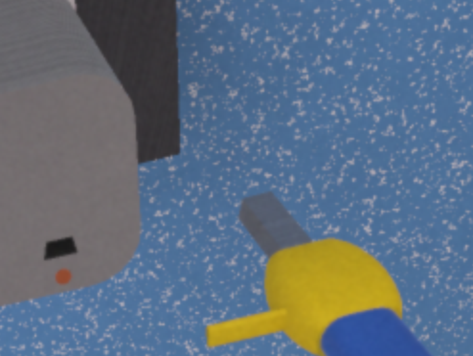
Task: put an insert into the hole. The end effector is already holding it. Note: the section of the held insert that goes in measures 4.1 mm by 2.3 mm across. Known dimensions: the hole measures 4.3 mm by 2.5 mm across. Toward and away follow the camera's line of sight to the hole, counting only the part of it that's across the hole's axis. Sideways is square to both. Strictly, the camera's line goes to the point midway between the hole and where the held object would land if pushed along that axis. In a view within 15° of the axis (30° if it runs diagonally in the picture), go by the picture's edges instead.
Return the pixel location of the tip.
(256, 203)
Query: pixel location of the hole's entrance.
(60, 248)
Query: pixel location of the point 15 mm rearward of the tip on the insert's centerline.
(308, 268)
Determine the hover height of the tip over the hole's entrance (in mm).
12.0
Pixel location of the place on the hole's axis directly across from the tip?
(79, 295)
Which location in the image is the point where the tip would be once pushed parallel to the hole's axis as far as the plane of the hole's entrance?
(224, 159)
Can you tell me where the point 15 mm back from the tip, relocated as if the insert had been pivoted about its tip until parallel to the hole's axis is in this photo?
(302, 268)
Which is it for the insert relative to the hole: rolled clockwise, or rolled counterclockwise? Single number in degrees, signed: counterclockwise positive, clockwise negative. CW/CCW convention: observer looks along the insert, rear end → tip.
0
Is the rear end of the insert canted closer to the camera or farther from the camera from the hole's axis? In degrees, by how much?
1° farther
